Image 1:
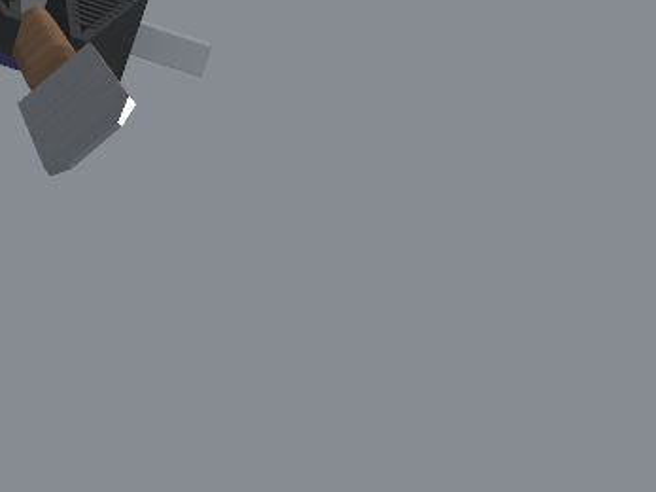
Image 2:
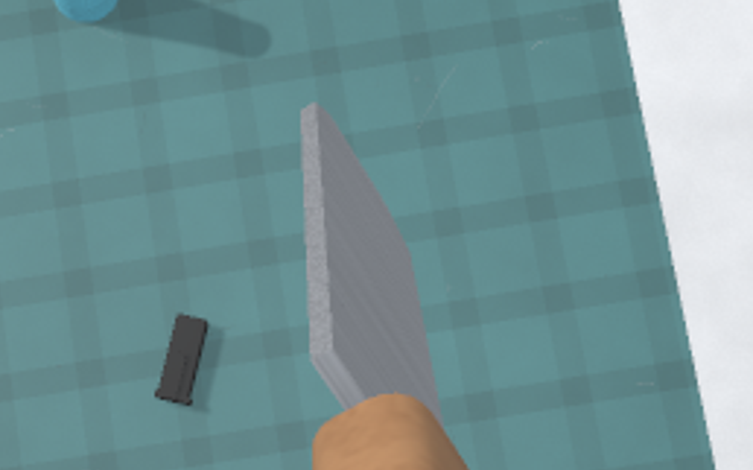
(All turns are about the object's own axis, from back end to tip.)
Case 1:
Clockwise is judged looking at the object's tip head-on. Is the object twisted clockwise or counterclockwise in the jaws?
clockwise
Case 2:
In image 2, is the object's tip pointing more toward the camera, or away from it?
away
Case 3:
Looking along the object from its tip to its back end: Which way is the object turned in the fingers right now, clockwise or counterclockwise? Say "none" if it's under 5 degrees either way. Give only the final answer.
clockwise
